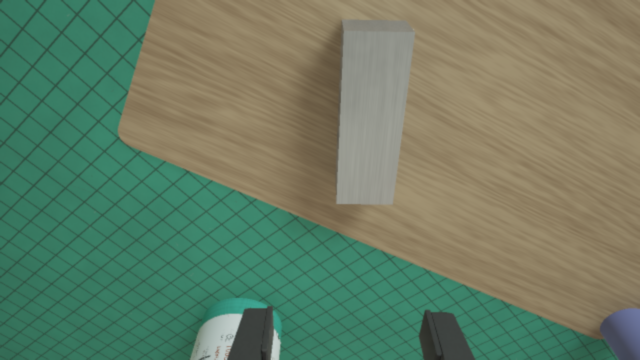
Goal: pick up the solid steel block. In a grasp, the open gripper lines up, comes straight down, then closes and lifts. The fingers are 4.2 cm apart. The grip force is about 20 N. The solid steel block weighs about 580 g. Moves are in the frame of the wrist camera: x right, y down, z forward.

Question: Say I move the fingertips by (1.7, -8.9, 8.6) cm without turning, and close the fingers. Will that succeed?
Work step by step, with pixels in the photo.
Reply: Open fingertips: (328, 77) and (414, 79)
Their height above the table: 2.0 cm
Way in: clear.
The fingers overlap it by 0.5 cm from their tips.
Width at the pads: 3.1 cm
Once gripped, the pads press on it head-on.
Weight: about 580 g
Center of mass: (368, 118), 2.4 cm horizontally from the middle of where it's gripped
The pads can hold that.
Answer: Yes

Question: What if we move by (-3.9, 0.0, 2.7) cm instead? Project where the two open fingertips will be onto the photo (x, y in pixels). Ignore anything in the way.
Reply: (169, 294) and (290, 296)

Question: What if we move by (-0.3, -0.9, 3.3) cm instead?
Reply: (275, 263) and (390, 265)
